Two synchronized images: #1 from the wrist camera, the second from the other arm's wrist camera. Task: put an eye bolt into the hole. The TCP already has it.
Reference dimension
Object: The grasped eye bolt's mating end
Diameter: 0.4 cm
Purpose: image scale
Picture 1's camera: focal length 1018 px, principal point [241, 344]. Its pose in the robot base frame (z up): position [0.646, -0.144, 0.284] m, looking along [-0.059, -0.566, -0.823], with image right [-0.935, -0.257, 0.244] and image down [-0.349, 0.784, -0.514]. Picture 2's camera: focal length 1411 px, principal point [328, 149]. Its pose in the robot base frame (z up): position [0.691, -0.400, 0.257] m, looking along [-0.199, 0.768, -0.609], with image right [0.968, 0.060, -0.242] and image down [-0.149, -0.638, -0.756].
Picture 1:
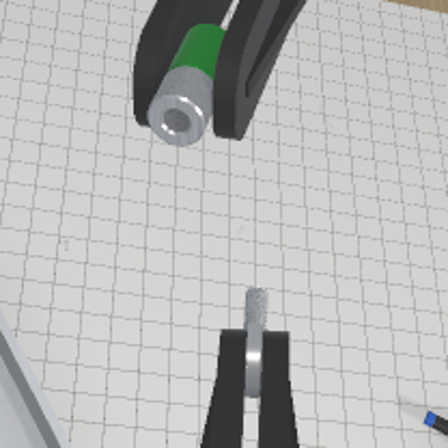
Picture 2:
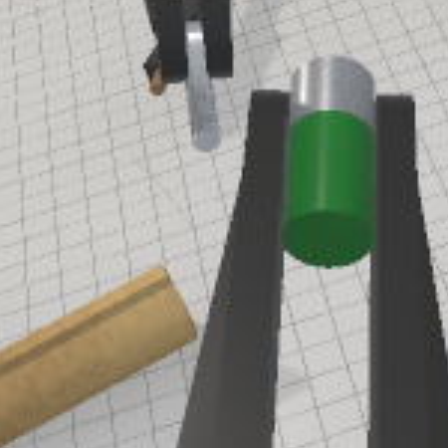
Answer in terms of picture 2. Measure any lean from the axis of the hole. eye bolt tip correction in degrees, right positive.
-10
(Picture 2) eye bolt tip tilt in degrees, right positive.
10
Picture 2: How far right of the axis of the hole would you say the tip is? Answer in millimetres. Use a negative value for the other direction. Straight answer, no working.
-15.5
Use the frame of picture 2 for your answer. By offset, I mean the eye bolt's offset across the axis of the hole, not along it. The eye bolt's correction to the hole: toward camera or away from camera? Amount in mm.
Toward camera, 25.3 mm.
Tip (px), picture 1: [256, 293]
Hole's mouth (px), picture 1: [175, 122]
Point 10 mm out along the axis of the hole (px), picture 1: [159, 157]
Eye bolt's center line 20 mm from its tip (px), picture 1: [253, 379]
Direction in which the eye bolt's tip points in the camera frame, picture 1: [0.04, -0.72, 0.70]
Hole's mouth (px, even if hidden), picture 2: [332, 83]
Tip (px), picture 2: [206, 143]
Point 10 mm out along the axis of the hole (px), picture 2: [334, 26]
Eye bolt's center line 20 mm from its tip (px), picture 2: [193, 43]
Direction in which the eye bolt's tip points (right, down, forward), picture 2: [0.15, 0.74, -0.66]
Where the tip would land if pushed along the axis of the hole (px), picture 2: [199, 209]
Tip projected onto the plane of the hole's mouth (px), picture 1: [270, 248]
